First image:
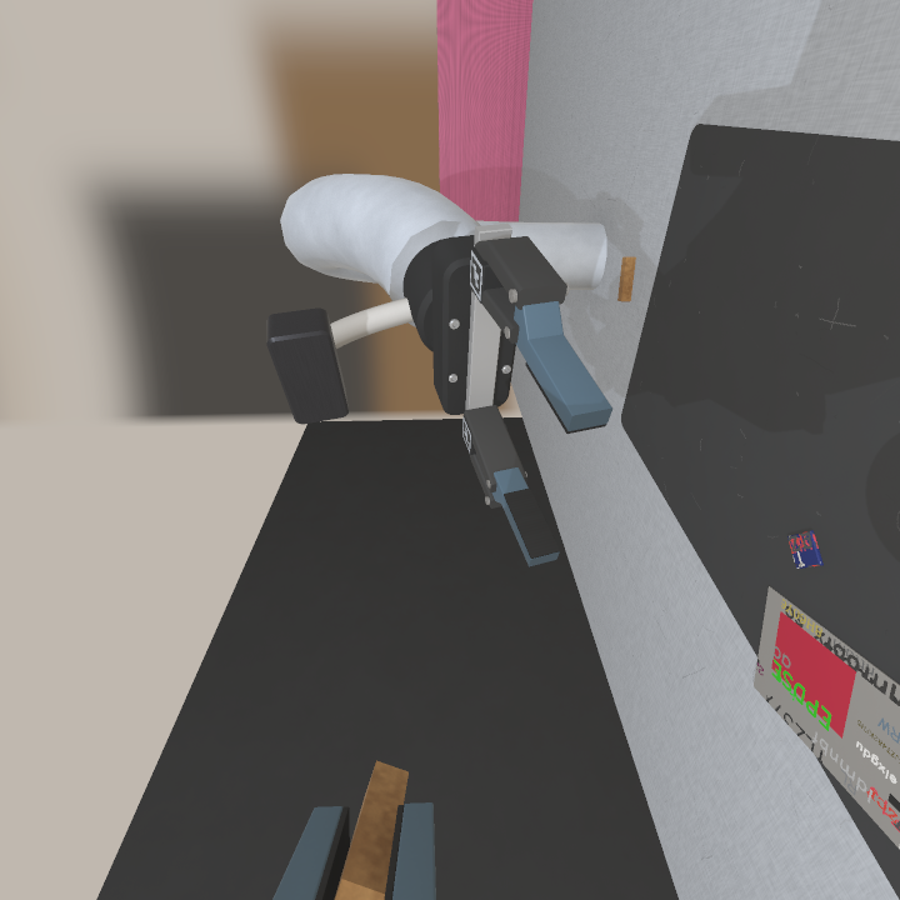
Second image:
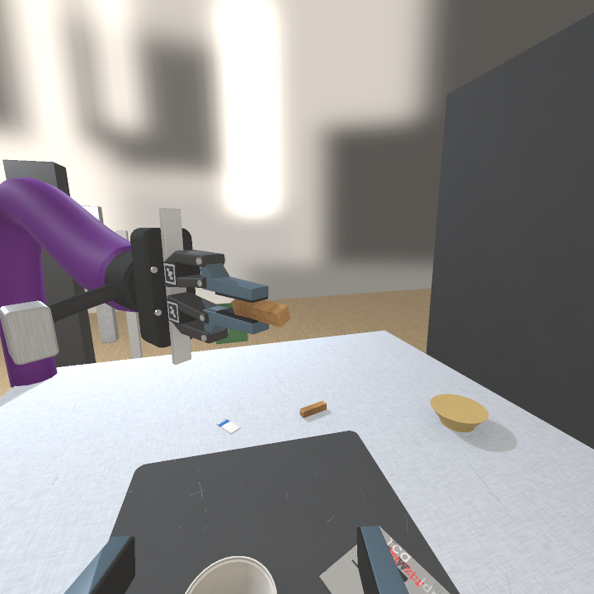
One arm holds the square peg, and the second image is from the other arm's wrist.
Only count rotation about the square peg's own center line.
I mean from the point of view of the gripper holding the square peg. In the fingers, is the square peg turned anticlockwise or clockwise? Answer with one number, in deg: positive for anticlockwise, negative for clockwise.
-20

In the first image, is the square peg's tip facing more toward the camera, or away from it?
Away

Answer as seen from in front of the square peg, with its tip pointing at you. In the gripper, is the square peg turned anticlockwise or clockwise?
Anticlockwise
